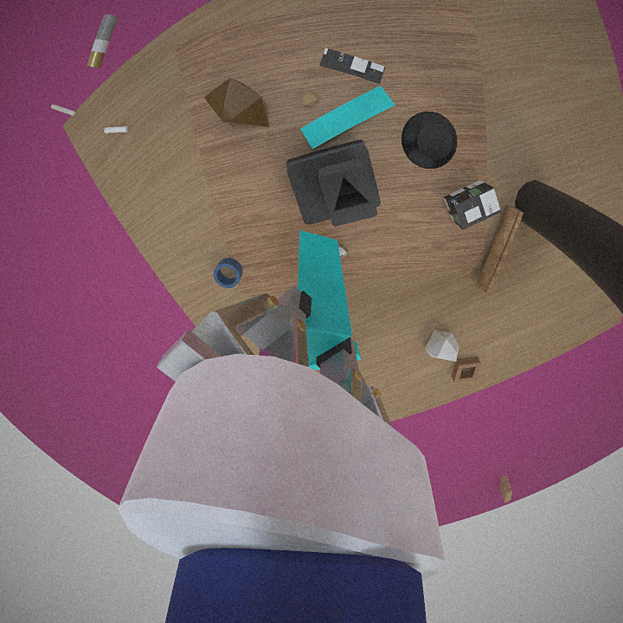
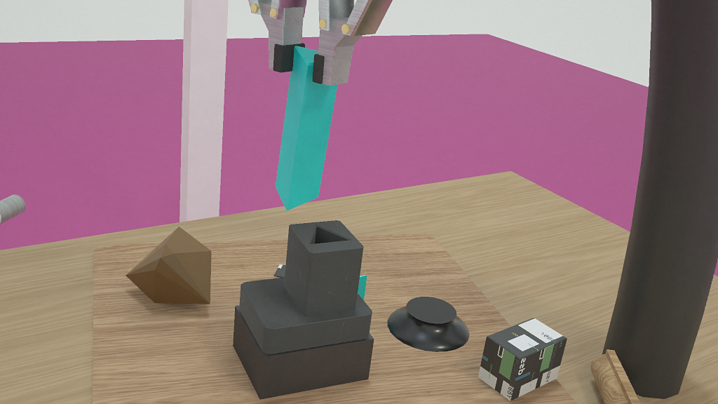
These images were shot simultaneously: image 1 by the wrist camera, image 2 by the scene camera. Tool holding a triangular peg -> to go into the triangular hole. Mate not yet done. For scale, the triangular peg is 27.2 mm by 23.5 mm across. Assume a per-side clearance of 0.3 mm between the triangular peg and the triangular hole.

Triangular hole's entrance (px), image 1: (349, 196)
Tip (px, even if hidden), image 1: (315, 243)
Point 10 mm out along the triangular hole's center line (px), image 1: (350, 200)
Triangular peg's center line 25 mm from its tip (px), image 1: (316, 263)
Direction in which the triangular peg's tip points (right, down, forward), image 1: [-0.02, -0.67, 0.75]
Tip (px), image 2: (293, 199)
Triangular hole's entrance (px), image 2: (325, 236)
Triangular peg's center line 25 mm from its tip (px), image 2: (298, 163)
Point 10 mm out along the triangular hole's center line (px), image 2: (327, 222)
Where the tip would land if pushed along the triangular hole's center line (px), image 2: (288, 252)
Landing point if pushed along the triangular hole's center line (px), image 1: (316, 227)
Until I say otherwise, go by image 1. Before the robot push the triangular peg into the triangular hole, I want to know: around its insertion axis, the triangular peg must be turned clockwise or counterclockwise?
Clockwise
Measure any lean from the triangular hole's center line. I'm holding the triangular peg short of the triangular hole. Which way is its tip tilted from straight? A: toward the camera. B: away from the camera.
A
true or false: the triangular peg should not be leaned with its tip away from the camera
false
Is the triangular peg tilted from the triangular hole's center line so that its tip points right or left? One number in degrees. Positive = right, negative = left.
-1
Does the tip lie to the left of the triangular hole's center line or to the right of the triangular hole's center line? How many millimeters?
28.6 mm left
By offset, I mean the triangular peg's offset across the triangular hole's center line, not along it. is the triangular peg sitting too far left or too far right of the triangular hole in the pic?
too far left
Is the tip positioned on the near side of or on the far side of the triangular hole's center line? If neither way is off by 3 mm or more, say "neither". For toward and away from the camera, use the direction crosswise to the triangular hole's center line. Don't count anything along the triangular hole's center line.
Far side
